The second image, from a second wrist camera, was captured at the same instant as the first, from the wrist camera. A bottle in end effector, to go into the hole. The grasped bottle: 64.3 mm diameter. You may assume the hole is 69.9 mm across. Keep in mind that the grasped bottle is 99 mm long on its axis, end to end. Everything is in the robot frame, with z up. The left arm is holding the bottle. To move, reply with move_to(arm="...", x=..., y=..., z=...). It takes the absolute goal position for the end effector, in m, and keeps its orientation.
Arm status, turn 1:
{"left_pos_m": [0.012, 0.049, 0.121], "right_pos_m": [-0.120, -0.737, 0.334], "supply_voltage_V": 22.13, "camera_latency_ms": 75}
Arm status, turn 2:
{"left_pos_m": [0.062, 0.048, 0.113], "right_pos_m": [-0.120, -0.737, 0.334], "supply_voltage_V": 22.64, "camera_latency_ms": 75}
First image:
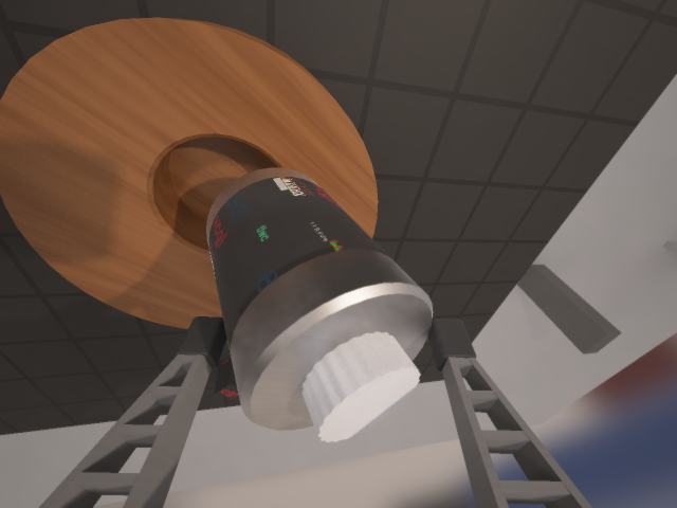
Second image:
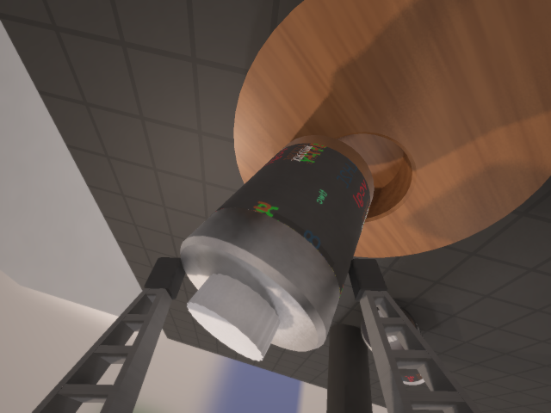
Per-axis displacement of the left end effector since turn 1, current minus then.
[0.050, -0.001, -0.008]
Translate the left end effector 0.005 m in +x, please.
move_to(arm="left", x=0.067, y=0.048, z=0.113)
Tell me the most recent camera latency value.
75 ms
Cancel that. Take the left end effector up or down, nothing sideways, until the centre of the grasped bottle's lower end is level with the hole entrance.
move_to(arm="left", x=0.062, y=0.048, z=0.099)
